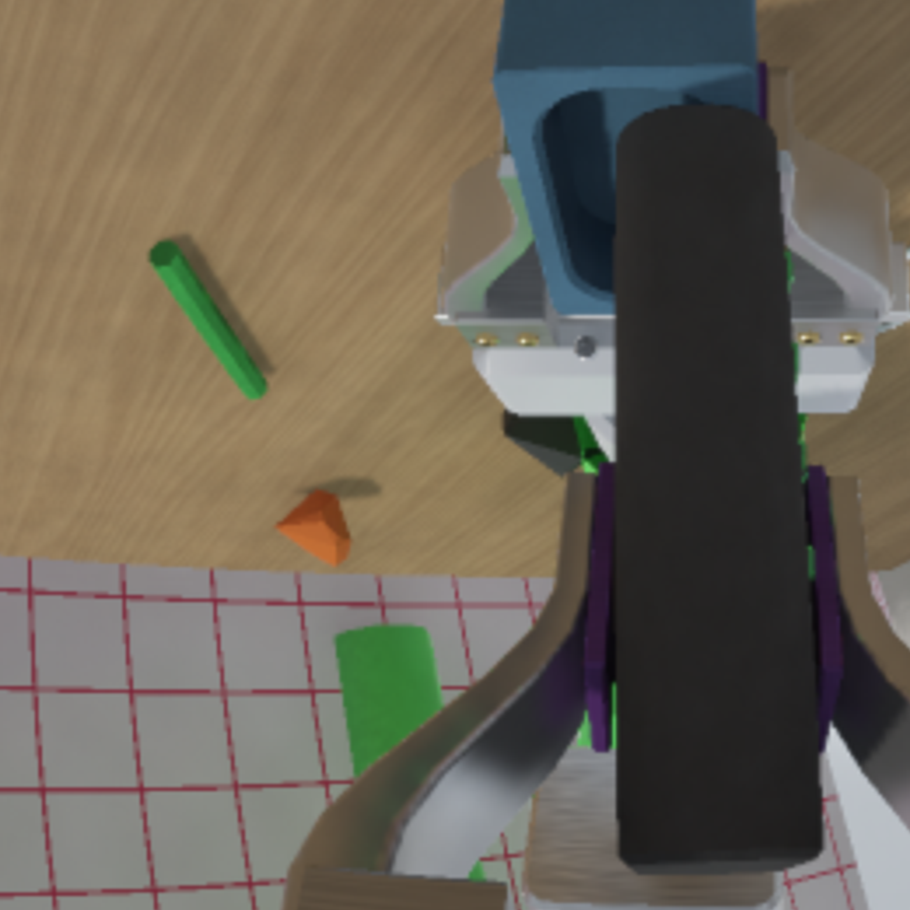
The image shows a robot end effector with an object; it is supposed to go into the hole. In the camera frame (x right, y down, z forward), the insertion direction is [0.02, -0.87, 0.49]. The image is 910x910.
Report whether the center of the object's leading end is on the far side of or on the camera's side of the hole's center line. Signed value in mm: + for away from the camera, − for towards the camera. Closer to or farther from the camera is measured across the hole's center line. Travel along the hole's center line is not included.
-1.9
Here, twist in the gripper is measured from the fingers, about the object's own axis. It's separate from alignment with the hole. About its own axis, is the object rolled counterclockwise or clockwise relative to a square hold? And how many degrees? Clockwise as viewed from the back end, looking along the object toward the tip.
0 degrees
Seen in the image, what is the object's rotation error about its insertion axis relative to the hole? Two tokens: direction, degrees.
clockwise 3
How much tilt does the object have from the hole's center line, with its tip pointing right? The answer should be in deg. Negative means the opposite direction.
-2
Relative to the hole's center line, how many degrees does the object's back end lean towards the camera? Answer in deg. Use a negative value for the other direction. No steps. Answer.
0
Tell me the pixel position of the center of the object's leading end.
[694, 210]
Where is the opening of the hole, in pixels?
[640, 211]
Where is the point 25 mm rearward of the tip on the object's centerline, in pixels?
[700, 380]
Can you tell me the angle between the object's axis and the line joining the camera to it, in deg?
57
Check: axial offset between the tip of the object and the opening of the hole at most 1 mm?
Yes
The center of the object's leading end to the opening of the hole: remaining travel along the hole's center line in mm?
1.0 mm
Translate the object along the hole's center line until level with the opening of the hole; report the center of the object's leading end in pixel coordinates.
[694, 204]
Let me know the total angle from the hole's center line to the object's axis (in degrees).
2
